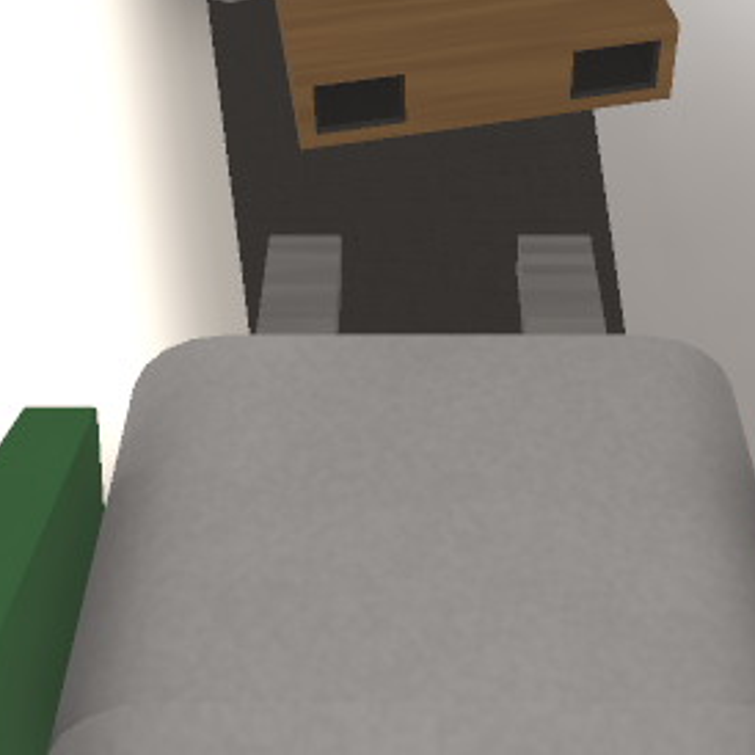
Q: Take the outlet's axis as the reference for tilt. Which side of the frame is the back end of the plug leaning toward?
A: Left

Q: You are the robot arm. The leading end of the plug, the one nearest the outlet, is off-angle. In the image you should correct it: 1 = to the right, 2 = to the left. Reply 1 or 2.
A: 2

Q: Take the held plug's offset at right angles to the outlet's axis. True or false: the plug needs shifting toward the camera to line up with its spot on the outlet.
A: True

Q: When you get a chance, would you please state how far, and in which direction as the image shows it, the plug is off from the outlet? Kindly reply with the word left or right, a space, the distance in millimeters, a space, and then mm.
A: left 9.0 mm

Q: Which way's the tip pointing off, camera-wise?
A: Away from the camera.

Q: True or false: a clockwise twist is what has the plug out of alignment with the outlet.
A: True

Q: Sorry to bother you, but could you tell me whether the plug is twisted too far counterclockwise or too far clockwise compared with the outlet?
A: Clockwise
